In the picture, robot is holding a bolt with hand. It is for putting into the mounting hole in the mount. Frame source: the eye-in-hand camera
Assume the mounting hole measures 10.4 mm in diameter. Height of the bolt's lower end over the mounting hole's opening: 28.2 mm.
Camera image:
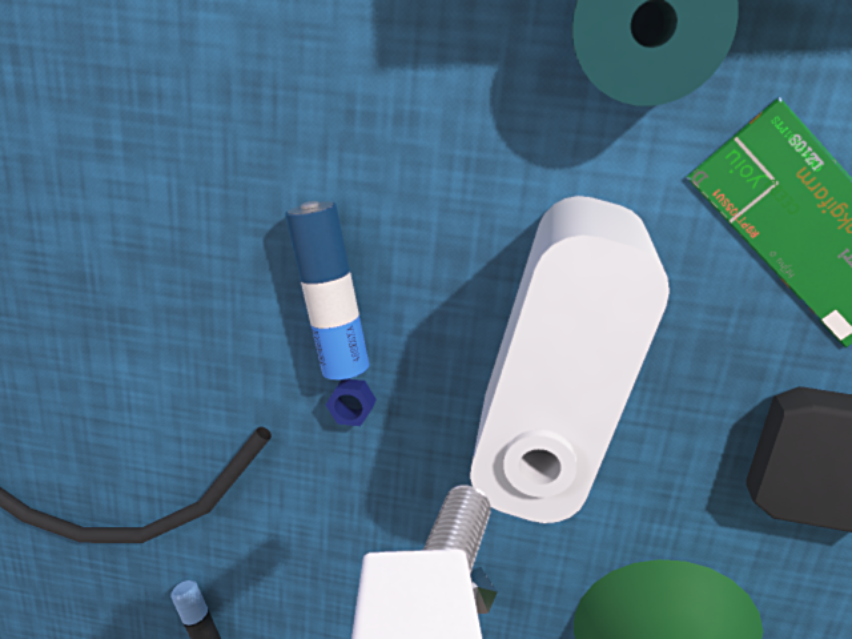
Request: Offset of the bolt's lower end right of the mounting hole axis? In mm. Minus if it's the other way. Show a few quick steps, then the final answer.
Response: Leading end at (468, 503), mounting hole at (539, 466)
Gap along the axis ≈ 28.2 mm
Pushed straight in, it lands at (481, 433)
Its miss has a component of 61.7 px left
Scale that way ≈ 4.1 px/mm
Offset = 61.7 / 4.1 = 15.0 mm
Answer: -15.0
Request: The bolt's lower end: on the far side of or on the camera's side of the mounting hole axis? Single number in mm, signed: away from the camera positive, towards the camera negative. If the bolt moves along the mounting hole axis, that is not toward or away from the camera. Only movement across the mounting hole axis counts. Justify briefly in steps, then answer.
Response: Leading end at (468, 503), mounting hole at (539, 466)
Gap along the axis ≈ 28.2 mm
Pushed straight in, it lands at (481, 433)
Its miss has a component of 25.5 px towards the camera
Scale that way ≈ 3.47 px/mm
Offset = 25.5 / 3.47 = 7.3 mm
Answer: -7.3
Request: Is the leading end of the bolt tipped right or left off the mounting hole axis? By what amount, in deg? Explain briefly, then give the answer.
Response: Leading end at (468, 503)
10 mm back along its center line: (456, 534)
If it were straight, that would be at (462, 534)
The difference has a component of 5.9 px left
At about 5.09 px/mm, that's 5.9 / 5.09 = 1.2 mm
Its back end leans asin(1.2 / 10) = 7° that way, so its leading end points right
Answer: 7° right
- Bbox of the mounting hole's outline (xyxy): [518, 449, 561, 484]
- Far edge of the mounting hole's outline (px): (537, 484)
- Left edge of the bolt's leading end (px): (446, 499)
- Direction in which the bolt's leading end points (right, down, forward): [0.28, -0.37, 0.89]
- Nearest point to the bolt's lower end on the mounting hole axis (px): (536, 542)
